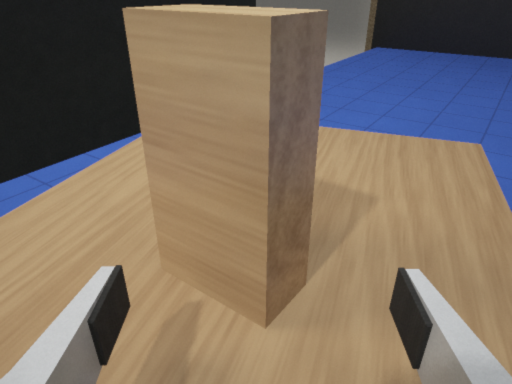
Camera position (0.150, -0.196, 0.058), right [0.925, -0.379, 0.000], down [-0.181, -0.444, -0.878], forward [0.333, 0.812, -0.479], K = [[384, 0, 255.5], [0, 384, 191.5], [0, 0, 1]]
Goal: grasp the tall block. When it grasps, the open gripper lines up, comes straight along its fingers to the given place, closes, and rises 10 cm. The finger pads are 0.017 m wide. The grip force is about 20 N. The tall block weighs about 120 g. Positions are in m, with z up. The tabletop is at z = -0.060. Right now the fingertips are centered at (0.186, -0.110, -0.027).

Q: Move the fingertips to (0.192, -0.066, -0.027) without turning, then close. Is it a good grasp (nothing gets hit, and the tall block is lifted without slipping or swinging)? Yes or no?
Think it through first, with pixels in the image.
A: Open fingertips: (130, 214) and (333, 215)
Their height above the table: 0.033 m
Way in: clear.
The fingers overlap it by 0.031 m from their tips.
Width at the pads: 0.059 m
Once gripped, the pads press on it about 10° from head-on.
Weight: about 120 g
Center of mass: (227, 166)
The pads can hold that.
Answer: Yes

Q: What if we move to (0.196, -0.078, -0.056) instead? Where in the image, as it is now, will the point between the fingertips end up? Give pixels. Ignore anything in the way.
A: (251, 283)

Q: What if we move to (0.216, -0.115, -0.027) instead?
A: (347, 273)

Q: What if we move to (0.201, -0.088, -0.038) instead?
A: (272, 261)

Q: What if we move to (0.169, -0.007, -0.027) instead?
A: (153, 168)

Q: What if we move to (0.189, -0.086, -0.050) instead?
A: (242, 289)

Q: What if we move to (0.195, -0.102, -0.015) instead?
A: (275, 236)

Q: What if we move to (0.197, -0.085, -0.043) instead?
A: (259, 270)
